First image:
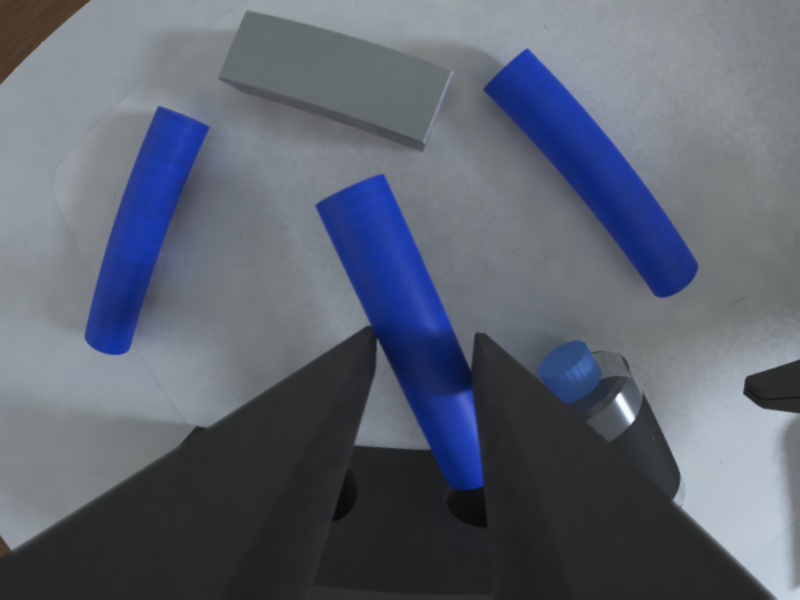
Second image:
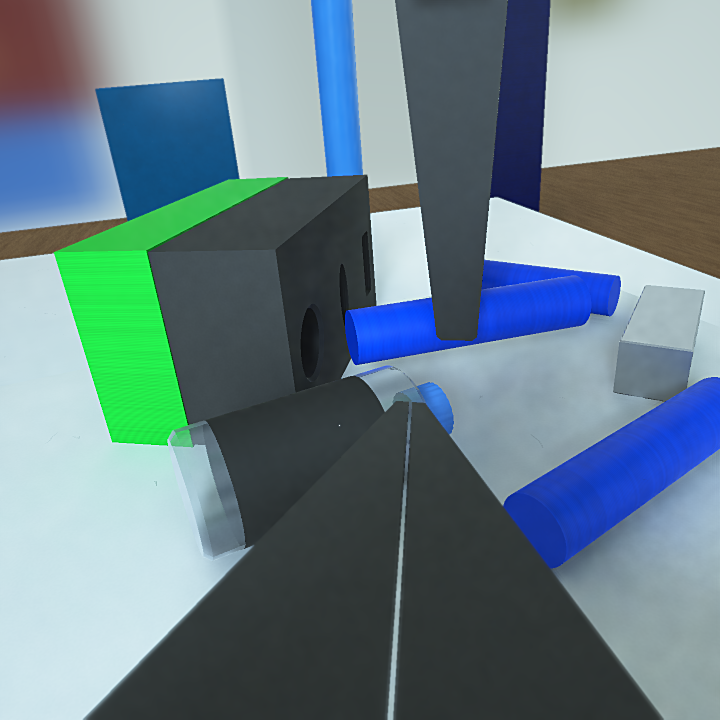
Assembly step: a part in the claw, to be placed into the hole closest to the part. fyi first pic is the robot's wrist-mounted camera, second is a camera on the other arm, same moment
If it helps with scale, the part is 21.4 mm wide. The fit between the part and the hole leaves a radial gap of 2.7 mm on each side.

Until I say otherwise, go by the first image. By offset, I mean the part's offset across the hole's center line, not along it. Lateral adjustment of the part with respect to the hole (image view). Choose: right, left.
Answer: Right
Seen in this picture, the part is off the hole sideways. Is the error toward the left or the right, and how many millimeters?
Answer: Toward the left, 5.0 mm
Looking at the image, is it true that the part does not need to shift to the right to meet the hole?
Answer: No
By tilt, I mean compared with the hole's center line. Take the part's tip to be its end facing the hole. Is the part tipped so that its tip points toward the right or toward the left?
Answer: Its tip points toward the right.
